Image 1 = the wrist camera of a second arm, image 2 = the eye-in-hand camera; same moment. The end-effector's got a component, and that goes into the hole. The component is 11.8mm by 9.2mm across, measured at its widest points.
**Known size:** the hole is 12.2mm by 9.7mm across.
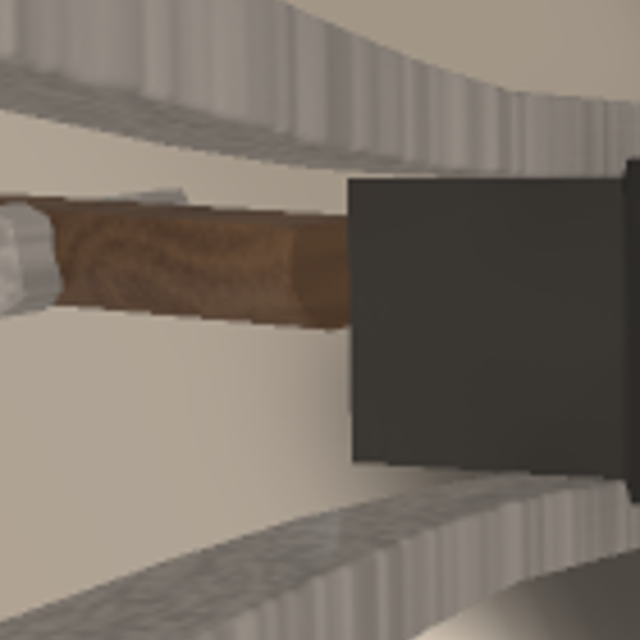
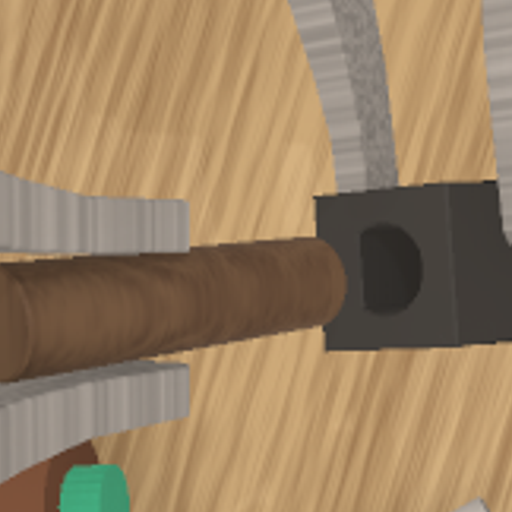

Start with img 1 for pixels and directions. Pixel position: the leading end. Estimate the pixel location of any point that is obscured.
(338, 261)
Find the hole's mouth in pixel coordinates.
(436, 313)
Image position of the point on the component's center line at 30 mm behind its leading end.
(76, 242)
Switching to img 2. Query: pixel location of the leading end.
(311, 281)
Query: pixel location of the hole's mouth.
(382, 269)
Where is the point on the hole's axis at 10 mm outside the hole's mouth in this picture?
(339, 272)
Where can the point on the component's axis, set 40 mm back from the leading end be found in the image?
(64, 315)
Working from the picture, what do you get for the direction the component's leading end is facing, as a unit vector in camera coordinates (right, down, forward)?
[0.54, -0.09, 0.83]
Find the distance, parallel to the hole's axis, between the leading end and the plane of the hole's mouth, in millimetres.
11 mm
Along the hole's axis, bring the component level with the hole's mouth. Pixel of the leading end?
(357, 278)
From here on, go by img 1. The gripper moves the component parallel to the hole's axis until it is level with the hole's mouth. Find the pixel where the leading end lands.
(442, 263)
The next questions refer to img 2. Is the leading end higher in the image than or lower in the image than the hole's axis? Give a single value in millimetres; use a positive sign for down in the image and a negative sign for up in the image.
1
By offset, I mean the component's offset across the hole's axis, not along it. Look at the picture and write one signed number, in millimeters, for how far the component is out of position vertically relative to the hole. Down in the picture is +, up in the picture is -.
+1 mm
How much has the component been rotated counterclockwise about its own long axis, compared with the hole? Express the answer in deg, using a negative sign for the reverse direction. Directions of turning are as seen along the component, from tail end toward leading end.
-5
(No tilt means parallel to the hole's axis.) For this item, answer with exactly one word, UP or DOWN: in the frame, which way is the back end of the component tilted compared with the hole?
DOWN
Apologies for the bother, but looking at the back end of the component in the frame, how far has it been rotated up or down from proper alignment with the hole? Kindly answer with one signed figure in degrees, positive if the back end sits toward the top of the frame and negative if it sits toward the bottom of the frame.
-2°
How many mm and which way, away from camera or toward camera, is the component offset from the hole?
4 mm away from the camera.
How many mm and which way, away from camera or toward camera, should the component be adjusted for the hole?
4 mm toward the camera.
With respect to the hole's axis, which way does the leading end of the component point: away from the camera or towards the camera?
towards
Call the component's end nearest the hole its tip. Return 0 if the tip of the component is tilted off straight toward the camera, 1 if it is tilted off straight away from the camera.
0
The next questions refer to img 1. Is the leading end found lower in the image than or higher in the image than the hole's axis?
higher
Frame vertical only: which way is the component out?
Toward the top
